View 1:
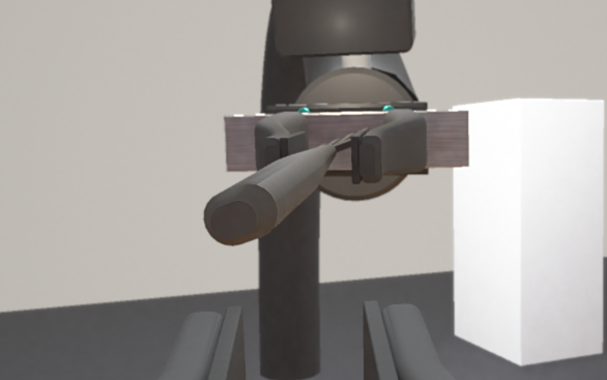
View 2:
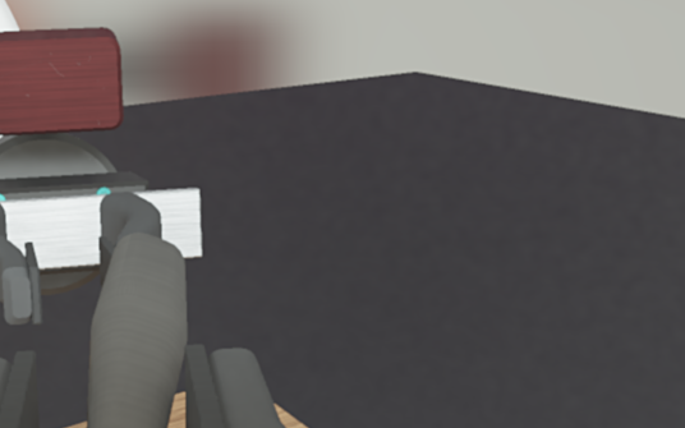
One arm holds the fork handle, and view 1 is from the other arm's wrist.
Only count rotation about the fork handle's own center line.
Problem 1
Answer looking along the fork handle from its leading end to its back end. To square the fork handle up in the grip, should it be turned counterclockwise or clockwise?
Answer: clockwise
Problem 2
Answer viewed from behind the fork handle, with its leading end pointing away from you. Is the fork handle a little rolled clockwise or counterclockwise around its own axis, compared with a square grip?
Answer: clockwise
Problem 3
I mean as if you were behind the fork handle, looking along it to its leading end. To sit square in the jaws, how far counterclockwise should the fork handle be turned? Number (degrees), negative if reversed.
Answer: 19
